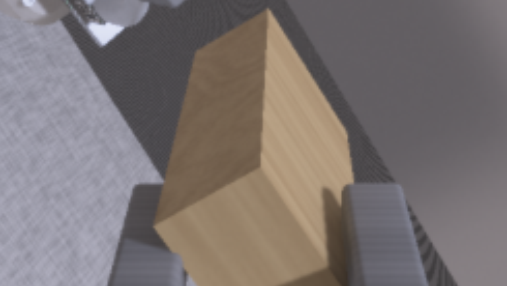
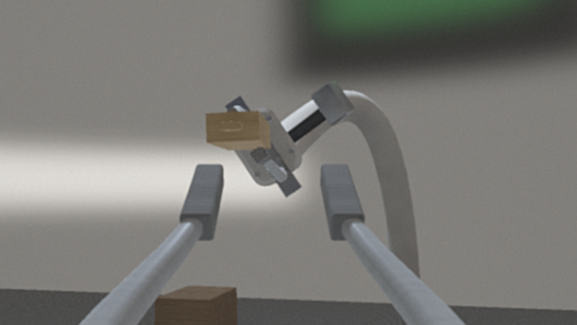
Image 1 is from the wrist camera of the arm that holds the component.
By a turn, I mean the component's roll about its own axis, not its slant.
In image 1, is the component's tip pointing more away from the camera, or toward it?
Away
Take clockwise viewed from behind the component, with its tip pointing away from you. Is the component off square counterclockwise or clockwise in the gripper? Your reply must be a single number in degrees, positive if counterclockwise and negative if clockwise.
32
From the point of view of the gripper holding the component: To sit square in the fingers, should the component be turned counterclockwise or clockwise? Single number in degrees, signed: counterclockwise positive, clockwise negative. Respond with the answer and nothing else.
-32
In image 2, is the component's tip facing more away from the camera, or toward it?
Toward
